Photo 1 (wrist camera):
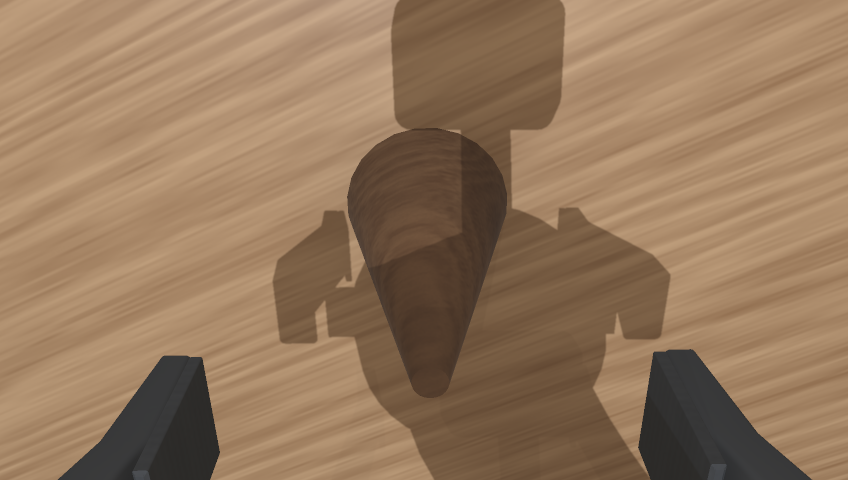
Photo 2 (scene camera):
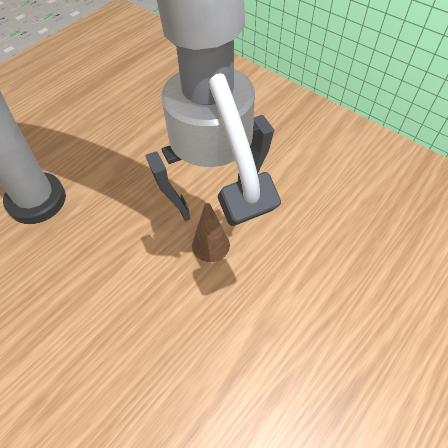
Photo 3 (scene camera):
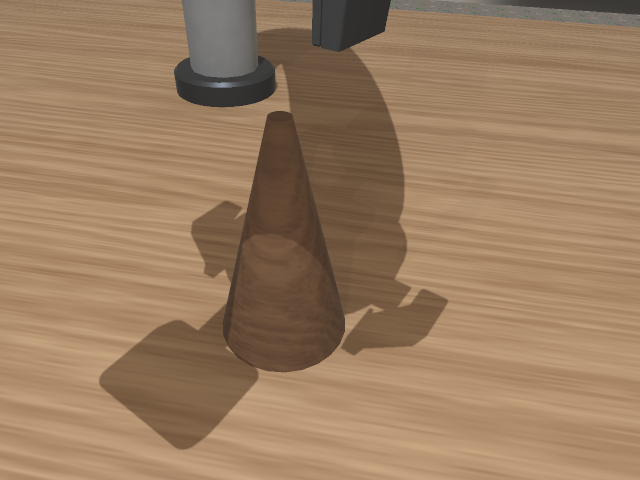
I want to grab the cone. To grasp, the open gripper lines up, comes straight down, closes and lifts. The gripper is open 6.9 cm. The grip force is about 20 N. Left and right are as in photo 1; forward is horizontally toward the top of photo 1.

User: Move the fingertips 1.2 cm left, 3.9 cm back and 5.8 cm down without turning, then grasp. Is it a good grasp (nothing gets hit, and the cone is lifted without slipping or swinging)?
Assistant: No

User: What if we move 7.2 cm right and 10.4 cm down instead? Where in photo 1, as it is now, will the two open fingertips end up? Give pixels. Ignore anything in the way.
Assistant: (551, 171) and (787, 168)

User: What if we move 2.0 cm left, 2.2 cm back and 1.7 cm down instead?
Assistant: (149, 435) and (502, 431)

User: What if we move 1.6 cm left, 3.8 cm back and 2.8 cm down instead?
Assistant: (196, 459) and (511, 456)
